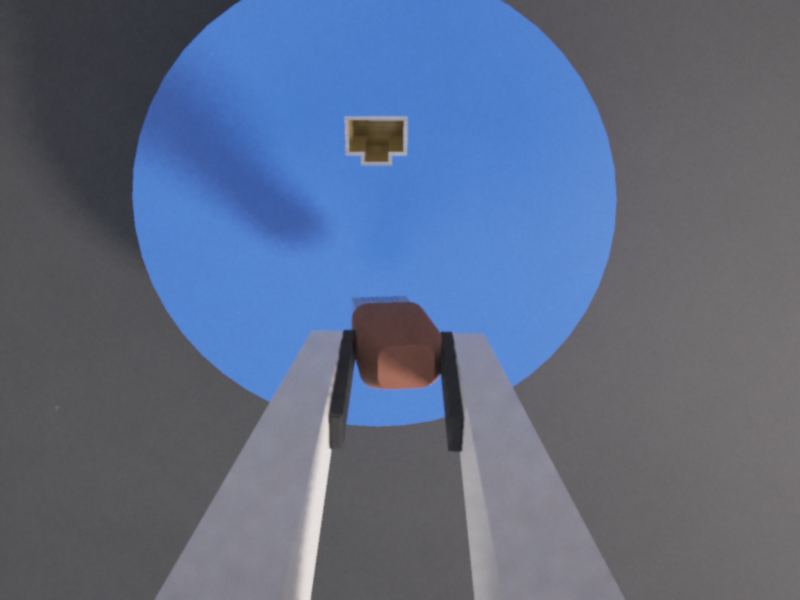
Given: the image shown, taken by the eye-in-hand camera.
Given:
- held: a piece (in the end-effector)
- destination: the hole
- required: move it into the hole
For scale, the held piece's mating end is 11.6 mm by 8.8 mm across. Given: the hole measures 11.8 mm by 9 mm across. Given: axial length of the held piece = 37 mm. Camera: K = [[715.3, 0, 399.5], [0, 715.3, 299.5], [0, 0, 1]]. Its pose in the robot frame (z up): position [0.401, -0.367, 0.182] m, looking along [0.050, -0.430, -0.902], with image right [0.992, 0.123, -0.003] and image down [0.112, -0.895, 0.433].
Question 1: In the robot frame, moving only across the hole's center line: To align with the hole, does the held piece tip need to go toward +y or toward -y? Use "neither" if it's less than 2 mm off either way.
+y
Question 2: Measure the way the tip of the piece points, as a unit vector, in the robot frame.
[-0.13, -0.23, -0.97]
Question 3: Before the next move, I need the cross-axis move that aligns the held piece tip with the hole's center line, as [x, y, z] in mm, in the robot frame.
[-4.8, 33.0, 0.0]
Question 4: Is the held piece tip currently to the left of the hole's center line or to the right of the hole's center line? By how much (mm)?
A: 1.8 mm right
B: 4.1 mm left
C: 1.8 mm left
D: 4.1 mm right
D
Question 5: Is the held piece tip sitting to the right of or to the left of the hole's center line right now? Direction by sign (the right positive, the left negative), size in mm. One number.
4.1
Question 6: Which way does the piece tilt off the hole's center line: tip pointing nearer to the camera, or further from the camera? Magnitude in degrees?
further, 13.0°
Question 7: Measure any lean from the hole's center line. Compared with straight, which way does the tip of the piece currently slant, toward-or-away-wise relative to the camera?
Away from the camera
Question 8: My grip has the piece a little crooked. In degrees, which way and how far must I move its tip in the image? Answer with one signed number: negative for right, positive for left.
-7.5°
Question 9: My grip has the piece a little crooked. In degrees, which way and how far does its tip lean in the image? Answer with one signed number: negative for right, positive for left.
7.5°
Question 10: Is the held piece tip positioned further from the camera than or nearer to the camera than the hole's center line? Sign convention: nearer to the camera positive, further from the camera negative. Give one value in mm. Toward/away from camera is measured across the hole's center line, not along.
-33.1
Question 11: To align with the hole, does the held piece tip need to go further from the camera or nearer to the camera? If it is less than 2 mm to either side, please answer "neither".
nearer
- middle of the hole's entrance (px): [376, 136]
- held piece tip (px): [378, 311]
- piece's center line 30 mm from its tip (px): [399, 354]
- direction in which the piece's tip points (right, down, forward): [-0.15, -0.23, 0.96]
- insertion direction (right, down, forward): [0.00, -0.43, 0.90]
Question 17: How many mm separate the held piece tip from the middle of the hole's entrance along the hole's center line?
Hard to tell when looking along the axis: roughly 6 to 23 mm. A look from the side would settle it.
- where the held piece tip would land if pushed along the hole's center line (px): [381, 278]
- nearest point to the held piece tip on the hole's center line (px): [373, 156]
